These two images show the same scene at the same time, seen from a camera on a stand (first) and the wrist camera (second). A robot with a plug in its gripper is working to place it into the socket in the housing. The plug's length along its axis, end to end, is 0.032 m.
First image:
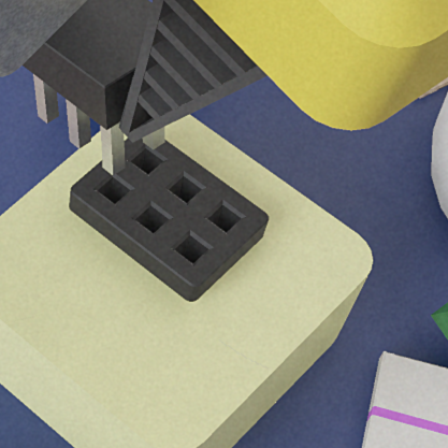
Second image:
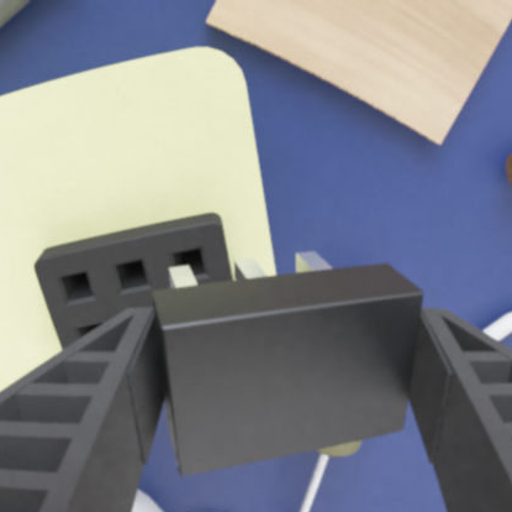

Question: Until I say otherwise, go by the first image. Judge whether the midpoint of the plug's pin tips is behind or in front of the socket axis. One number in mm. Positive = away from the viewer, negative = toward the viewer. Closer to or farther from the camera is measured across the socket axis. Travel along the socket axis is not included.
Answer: 11.3
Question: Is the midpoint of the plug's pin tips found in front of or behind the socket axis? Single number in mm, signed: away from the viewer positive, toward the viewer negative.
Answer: 11.3
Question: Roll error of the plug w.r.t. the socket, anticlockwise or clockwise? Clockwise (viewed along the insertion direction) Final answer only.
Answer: clockwise
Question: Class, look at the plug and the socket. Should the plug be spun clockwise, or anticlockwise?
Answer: anticlockwise
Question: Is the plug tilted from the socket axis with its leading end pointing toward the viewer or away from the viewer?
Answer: toward
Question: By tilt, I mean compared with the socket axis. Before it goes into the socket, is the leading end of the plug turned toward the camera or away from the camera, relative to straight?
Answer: toward
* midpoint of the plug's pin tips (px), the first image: (100, 128)
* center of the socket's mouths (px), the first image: (169, 202)
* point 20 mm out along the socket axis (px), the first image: (180, 150)
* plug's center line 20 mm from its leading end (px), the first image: (96, 62)
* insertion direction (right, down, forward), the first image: [0.02, 0.47, 0.88]
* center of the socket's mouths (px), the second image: (138, 302)
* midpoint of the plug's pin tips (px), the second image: (244, 297)
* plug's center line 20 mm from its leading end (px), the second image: (276, 347)
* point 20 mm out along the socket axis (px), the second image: (127, 350)
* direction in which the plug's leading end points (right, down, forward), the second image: [-0.29, -0.49, 0.82]
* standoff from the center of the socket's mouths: 9.2 mm
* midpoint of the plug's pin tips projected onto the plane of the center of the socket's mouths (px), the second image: (241, 278)
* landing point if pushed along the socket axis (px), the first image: (97, 153)
